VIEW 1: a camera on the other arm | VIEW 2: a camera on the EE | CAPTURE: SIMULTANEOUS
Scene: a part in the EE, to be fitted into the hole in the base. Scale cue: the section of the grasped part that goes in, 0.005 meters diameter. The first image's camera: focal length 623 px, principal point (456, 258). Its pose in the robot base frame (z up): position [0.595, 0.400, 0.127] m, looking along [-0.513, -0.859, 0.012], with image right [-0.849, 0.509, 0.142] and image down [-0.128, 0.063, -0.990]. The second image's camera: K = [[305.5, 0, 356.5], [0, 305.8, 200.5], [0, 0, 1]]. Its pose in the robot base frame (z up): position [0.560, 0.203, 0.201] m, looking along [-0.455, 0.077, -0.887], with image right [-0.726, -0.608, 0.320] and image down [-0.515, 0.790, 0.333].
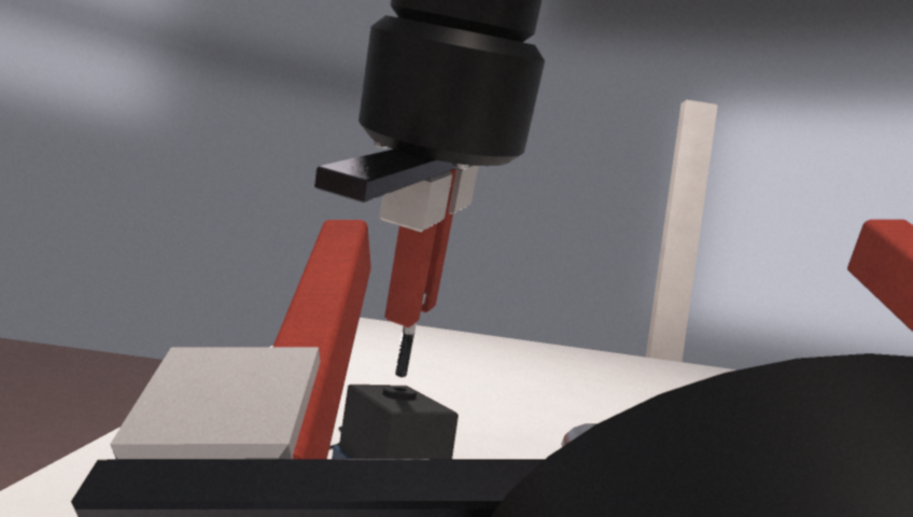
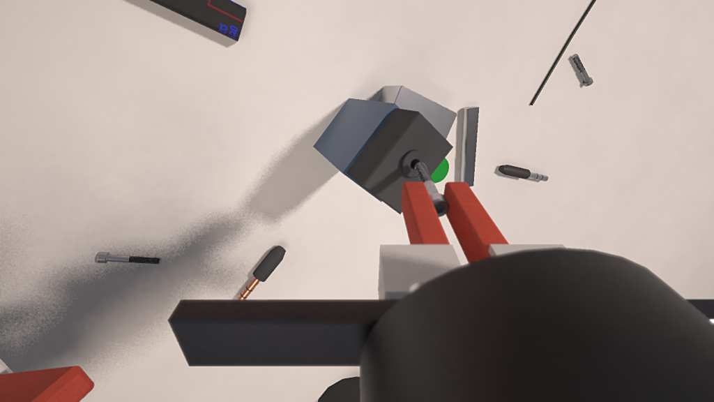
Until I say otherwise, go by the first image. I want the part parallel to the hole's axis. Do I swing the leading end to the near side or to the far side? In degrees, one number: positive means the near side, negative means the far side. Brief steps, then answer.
If it were straight, the part would be seen about 80° from end-on
It's seen about 59° from end-on
Its rear end leans 80 - 59 = 21° to the near side, so its leading end points to the far side
=> 21

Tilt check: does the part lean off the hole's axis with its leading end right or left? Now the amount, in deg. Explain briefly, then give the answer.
Leading end at (400, 374)
10 mm back along its center line: (404, 352)
If it were straight, that would be at (404, 349)
The difference has a component of 0.8 px right
At about 2.6 px/mm, that's 0.8 / 2.6 = 0.3 mm
Its rear end leans asin(0.3 / 10) = 2° that way, so its leading end points left
=> 2 degrees left
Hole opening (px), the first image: (400, 389)
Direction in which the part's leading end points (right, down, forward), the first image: [-0.18, 0.92, 0.34]
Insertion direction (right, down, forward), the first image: [-0.14, 0.99, -0.01]
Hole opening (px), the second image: (415, 164)
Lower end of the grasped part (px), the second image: (420, 166)
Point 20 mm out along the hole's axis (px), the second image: (438, 175)
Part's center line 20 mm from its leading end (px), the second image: (429, 187)
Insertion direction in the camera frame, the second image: [-0.32, -0.33, 0.89]
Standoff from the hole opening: 5.8 mm
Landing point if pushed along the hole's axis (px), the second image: (413, 163)
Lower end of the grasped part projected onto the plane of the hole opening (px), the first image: (398, 389)
